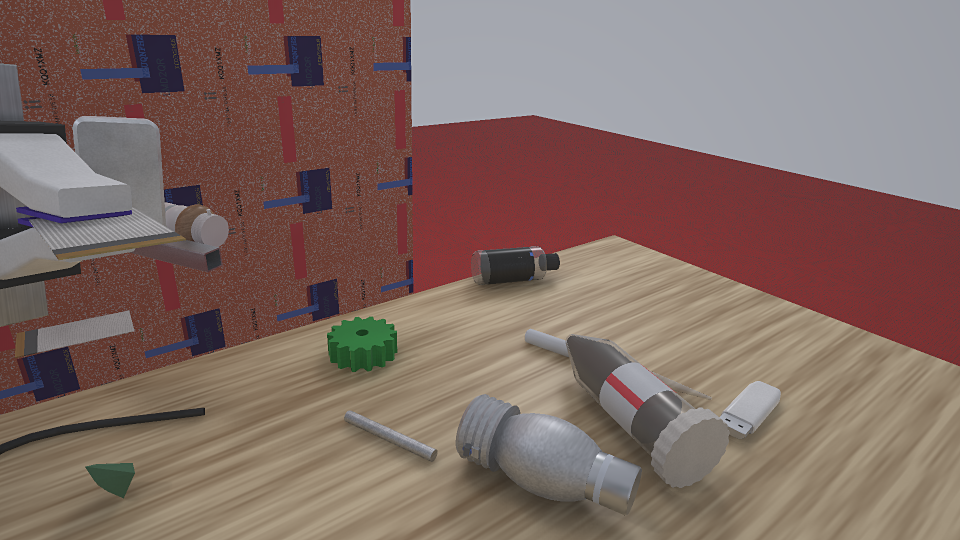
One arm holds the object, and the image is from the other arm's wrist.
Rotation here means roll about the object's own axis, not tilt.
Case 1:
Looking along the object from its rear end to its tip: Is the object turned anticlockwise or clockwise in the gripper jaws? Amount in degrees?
5° clockwise

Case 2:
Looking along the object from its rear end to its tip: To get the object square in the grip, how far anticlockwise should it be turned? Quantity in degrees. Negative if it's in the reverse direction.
5

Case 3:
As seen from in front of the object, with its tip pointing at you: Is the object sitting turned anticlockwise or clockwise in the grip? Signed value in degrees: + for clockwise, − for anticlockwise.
-5

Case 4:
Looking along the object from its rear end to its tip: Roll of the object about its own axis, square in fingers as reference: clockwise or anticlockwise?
clockwise
